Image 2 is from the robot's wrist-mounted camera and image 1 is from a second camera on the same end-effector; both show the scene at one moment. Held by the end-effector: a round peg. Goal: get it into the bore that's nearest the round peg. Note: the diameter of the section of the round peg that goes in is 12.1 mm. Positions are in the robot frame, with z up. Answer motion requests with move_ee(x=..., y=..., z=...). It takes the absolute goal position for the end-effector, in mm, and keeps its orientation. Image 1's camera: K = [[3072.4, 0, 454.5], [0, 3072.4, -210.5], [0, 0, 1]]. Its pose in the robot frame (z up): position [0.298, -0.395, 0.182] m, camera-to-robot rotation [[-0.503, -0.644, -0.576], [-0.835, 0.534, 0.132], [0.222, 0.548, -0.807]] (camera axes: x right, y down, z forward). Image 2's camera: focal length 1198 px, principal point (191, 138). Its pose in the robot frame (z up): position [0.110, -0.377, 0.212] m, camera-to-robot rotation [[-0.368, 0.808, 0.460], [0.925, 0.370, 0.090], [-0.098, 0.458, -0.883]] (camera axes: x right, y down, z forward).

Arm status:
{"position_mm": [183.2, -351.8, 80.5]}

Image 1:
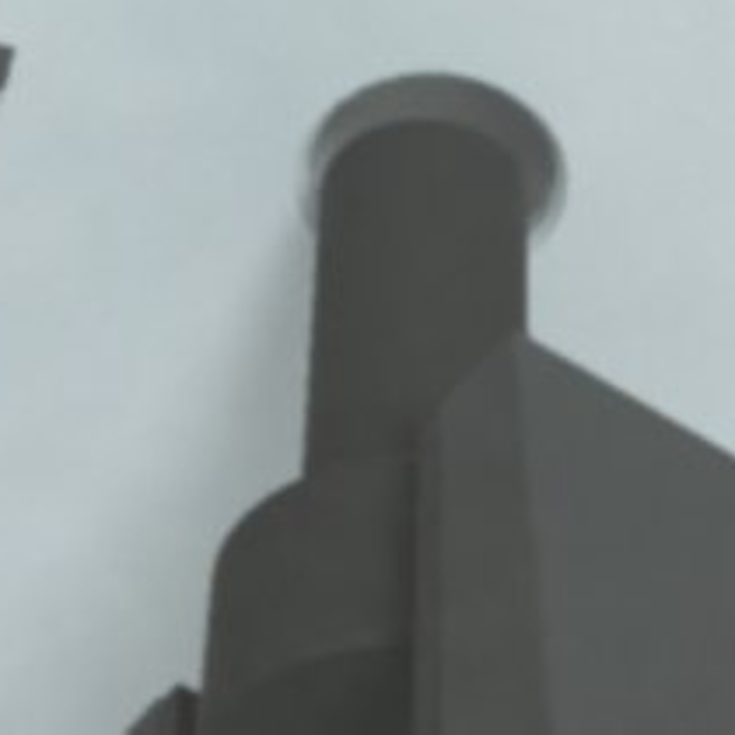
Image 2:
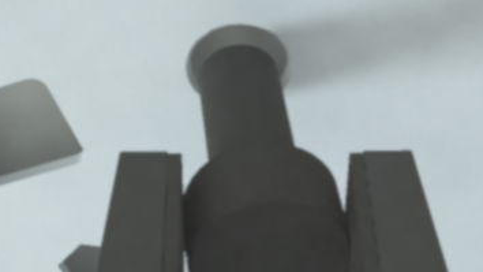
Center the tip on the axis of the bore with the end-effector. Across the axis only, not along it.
move_ee(x=182.5, y=-351.9, z=80.6)
